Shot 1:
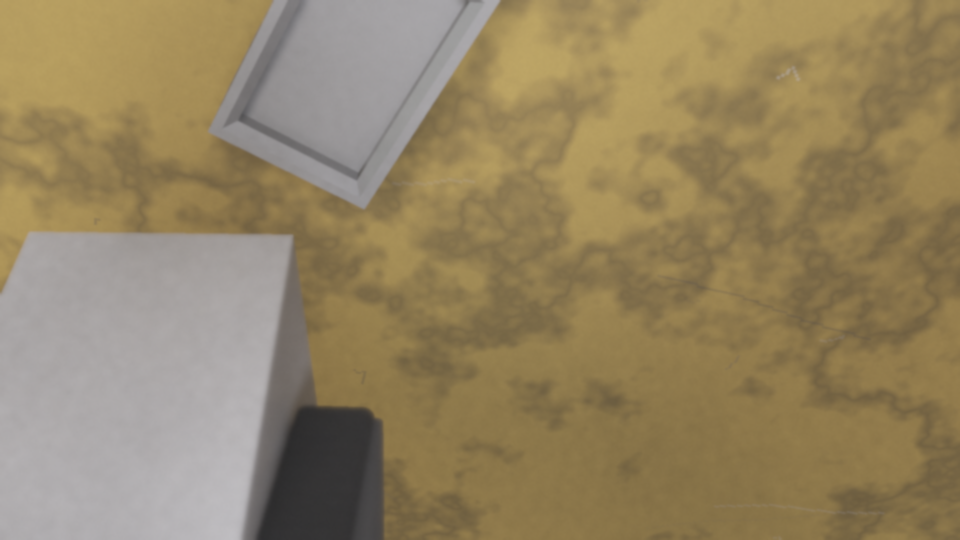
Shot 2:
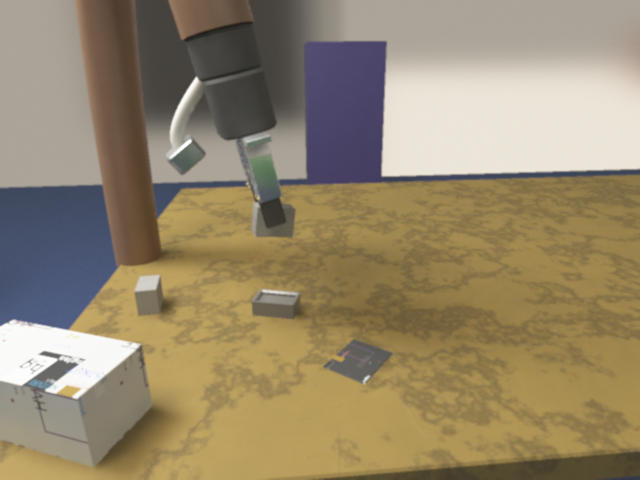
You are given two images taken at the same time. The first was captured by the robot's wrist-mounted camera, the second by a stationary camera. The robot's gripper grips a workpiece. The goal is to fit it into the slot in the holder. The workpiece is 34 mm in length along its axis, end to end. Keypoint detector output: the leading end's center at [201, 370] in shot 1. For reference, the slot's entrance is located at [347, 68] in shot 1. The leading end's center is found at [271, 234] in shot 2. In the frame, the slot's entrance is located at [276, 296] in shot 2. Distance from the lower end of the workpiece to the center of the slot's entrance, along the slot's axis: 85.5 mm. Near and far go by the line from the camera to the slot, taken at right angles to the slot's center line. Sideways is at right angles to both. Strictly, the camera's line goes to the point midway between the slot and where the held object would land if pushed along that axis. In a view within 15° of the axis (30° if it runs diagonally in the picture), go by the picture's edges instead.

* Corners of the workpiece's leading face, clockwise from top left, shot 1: [38, 232], [288, 235], [324, 474], [134, 473]
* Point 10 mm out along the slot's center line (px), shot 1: [341, 93]
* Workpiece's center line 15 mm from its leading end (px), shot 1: [174, 484]
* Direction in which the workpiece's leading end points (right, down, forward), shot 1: [-0.02, -0.71, 0.70]
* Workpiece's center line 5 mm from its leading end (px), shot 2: [272, 229]
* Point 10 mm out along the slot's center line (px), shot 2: [275, 289]
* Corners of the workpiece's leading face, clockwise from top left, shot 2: [251, 230], [287, 231], [292, 237], [255, 236]
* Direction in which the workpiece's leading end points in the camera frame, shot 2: [-0.12, 0.95, 0.28]
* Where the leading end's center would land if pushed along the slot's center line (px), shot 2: [275, 299]
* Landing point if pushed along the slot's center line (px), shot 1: [310, 52]
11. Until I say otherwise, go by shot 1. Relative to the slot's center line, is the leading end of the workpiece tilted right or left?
Left
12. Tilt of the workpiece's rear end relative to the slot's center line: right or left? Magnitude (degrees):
Right, 4 deg
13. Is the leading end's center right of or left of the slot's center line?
Left
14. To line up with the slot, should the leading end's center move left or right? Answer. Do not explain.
Right
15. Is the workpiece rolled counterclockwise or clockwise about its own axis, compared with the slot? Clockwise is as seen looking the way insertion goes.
Counterclockwise
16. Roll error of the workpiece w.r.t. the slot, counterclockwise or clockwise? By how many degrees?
Counterclockwise, 30 deg
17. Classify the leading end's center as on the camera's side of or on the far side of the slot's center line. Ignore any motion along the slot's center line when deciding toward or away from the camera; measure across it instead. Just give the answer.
Camera's side
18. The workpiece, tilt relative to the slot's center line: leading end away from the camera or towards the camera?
Towards
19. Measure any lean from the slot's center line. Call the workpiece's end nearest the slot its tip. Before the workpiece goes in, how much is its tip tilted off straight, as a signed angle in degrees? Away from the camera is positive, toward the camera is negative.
-7°
